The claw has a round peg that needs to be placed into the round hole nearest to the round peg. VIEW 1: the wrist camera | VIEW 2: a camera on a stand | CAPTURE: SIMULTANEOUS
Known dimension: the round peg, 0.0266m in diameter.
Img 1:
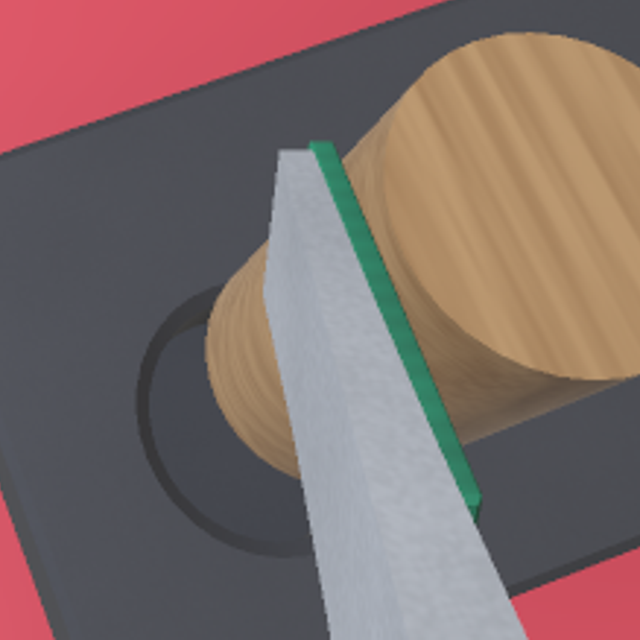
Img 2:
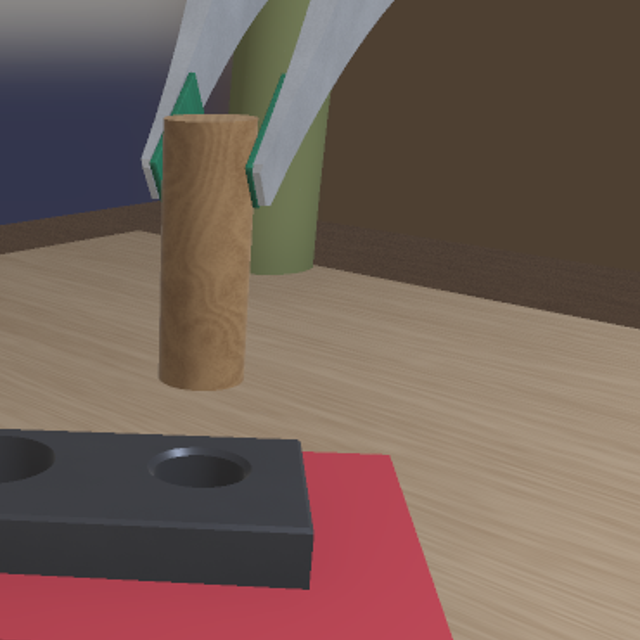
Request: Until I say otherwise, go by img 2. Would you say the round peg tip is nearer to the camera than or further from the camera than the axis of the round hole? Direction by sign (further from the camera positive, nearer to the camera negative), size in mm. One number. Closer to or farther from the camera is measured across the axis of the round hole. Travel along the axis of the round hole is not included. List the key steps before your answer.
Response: Img 2: leading end at (200, 377), round hole at (199, 466)
Img 1: leading end at (322, 361), round hole at (267, 414)
Let g be the gap along the axis, d the offset away from img 2's camera, and s the offset to the right in img 2
s ≈ -0.6 mm
In img 2 it looks 27.9 mm out along the axis: 0.92 g + 0.39 d = 27.9
In img 1 it looks -1.5 mm across the axis (down is positive): 0.98 d - 0.18 s = -1.5
Solving: g = 31.0 mm, d = -1.6 mm
Answer: -1.6

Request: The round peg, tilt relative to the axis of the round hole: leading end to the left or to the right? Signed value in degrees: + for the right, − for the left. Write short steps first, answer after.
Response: Leading end at (200, 377)
50 mm back along its center line: (207, 213)
If it were straight, that would be at (207, 213)
The difference has a component of 0.1 px to the left
At about 3.44 px/mm, that's 0.1 / 3.44 = 0.0 mm
Its back end leans asin(0.0 / 50) = 0° that way
Answer: 0
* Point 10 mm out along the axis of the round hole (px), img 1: (284, 403)
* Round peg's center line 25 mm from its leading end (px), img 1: (380, 321)
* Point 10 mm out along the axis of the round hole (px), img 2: (200, 438)
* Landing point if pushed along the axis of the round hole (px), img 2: (197, 468)
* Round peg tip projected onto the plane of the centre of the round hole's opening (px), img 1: (265, 400)
